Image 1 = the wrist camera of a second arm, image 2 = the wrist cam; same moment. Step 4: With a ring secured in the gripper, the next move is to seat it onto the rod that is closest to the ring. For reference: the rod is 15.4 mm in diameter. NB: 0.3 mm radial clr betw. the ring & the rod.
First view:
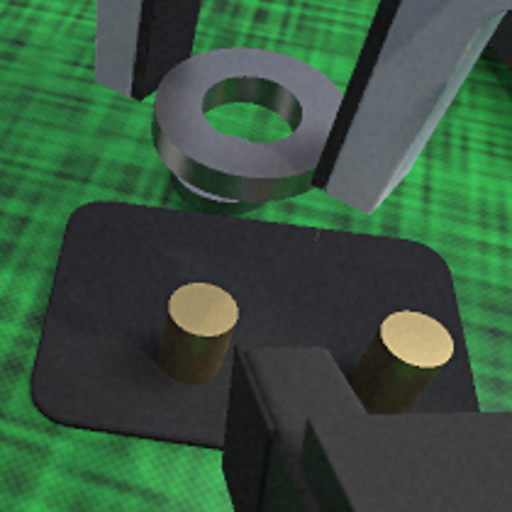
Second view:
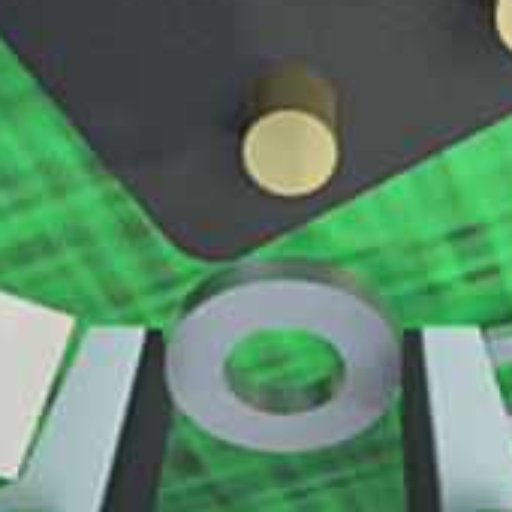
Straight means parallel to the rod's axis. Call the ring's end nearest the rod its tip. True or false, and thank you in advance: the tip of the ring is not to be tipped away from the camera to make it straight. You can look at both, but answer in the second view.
False

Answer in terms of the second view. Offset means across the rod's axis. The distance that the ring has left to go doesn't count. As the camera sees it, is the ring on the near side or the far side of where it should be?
the far side

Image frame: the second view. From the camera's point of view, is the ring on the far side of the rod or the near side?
The far side
